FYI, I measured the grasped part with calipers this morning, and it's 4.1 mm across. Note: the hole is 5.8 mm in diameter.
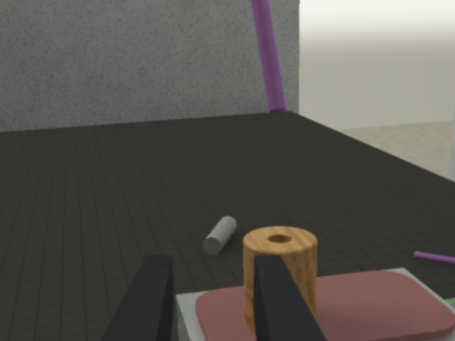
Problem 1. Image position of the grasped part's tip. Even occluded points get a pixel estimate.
[278, 112]
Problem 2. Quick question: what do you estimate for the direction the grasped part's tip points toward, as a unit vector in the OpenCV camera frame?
[0.16, 0.99, -0.03]
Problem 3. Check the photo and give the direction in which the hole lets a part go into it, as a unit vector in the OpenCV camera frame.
[0.04, 0.95, 0.32]
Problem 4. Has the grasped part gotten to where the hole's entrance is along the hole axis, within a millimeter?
No
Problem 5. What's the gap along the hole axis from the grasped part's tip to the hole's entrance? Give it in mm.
30 mm
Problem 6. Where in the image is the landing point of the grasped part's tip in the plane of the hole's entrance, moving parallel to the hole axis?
[278, 234]
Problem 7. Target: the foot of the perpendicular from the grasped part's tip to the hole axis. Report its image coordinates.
[279, 114]
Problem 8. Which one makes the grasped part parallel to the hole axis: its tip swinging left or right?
Left
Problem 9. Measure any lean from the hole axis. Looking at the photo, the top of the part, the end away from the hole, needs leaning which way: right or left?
right
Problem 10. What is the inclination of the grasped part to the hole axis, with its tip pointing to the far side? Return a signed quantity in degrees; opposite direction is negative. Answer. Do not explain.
-19
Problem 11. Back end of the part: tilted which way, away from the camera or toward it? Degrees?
Away from the camera, 19°
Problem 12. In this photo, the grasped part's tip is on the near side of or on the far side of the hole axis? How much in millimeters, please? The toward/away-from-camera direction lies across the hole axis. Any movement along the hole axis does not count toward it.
Far side, 3 mm
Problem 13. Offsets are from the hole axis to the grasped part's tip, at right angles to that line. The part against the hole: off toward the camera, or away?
away
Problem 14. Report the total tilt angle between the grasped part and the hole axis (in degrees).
21 deg
